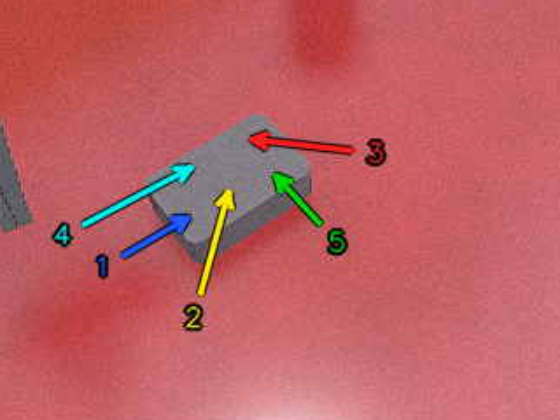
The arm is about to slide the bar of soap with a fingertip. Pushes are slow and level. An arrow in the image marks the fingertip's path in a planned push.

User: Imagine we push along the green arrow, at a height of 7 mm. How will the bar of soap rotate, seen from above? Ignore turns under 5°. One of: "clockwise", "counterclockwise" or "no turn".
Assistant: counterclockwise
